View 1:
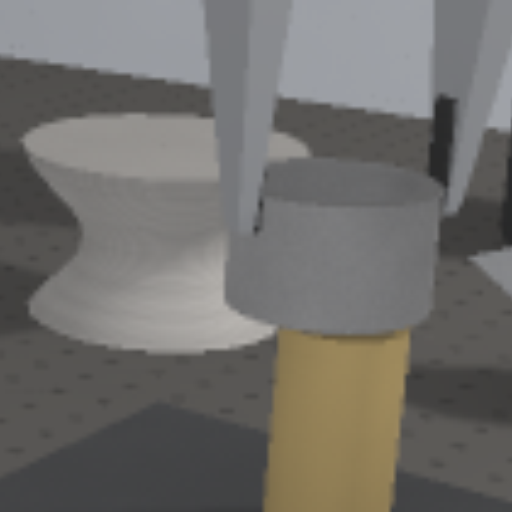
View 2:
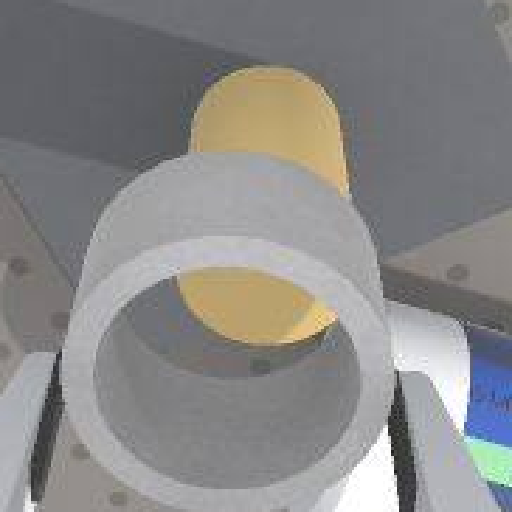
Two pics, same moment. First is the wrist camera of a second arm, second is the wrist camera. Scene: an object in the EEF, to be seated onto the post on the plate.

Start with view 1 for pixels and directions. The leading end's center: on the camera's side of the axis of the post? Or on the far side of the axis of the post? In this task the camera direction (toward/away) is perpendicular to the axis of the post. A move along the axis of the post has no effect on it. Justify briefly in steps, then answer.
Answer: View 1: leading end at [325, 303], post at [345, 321]
View 2: leading end at [231, 281], post at [266, 268]
Let g be the gap along the axis, d the offset away from view 1's camera, and s the offset to the right in view 1
s ≈ -3.3 mm
In view 1 it looks 2.5 mm out along the axis: 0.95 g + 0.3 d = 2.5
In view 2 it looks 1.3 mm out along the axis: 0.5 g - 0.68 d + 0.53 s = 1.3
Solving: g = 3.3 mm, d = -2.1 mm
=> camera's side
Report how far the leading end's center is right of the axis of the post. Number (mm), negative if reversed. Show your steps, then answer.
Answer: Leading end at [325, 303], post at [345, 321]
Gap along the axis ≈ 3.3 mm
Pushed straight on, it lands at [323, 323]
Its miss has a component of 21.3 px left
Scale that way ≈ 6.51 px/mm
Offset = 21.3 / 6.51 = 3.3 mm
=> -3.3
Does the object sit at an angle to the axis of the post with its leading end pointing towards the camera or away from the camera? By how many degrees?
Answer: 0°
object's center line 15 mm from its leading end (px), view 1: [333, 209]
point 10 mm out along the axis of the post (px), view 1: [351, 260]
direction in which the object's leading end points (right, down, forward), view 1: [-0.01, 0.94, 0.34]
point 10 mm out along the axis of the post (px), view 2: [267, 317]
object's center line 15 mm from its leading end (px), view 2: [227, 358]
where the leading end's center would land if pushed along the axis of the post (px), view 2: [231, 265]
